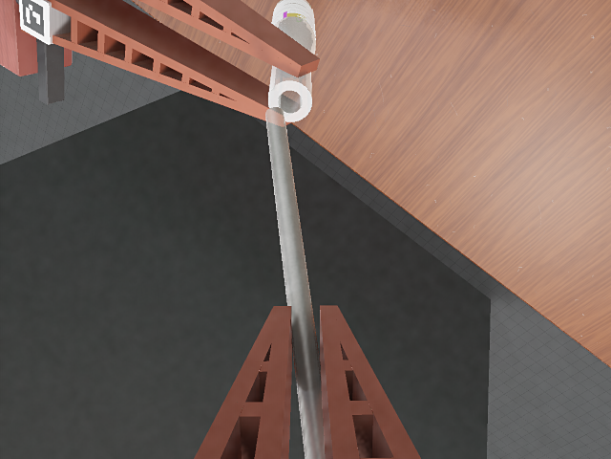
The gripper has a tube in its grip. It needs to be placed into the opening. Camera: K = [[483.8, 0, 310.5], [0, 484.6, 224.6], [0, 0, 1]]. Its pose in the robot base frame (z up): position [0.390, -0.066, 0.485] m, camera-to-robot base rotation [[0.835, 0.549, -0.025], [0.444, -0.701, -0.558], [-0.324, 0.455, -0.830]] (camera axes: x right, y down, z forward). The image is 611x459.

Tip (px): x=274, y=114
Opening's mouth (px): x=290, y=101
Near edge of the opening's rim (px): x=291, y=90
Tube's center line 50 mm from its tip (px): x=292, y=247
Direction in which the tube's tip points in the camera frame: [-0.13, -0.84, 0.53]
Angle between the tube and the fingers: 42 degrees
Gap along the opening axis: 10.9 mm
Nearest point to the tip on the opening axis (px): x=289, y=116
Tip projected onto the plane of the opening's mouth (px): x=276, y=99

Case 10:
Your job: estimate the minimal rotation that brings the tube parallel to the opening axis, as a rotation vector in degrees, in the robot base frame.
[-13, -14, 5]

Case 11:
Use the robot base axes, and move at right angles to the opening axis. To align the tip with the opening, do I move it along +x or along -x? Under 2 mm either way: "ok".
+x

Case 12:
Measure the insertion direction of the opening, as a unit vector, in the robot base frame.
[-0.38, 0.00, -0.93]

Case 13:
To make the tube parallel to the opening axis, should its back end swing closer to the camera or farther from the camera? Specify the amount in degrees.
Closer, 18 degrees

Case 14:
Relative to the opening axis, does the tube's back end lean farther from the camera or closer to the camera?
Farther

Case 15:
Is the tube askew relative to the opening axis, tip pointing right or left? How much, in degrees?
Left, 9 degrees

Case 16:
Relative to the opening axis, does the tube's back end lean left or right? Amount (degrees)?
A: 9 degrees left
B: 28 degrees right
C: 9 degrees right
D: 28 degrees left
C
